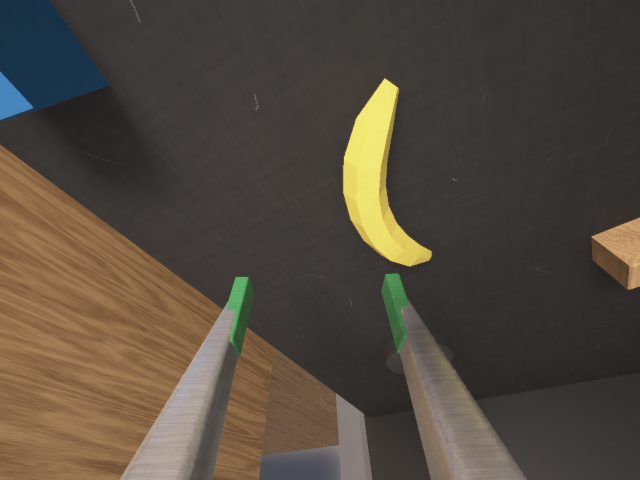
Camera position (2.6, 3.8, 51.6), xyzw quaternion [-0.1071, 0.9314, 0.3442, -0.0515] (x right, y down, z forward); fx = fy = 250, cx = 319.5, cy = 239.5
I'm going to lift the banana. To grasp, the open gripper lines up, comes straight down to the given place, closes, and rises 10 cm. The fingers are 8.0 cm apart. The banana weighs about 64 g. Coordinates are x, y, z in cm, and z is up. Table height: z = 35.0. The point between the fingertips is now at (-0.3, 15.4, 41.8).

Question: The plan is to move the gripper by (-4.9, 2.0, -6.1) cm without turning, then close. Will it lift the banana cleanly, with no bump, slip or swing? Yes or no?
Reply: No

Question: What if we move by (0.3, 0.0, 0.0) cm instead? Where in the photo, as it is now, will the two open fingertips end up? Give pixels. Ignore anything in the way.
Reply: (247, 285) and (378, 282)

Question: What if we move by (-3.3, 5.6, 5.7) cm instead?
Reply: (285, 425) and (418, 422)

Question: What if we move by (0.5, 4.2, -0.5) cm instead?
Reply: (242, 315) and (352, 313)

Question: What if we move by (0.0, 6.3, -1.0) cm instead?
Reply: (249, 325) and (349, 323)
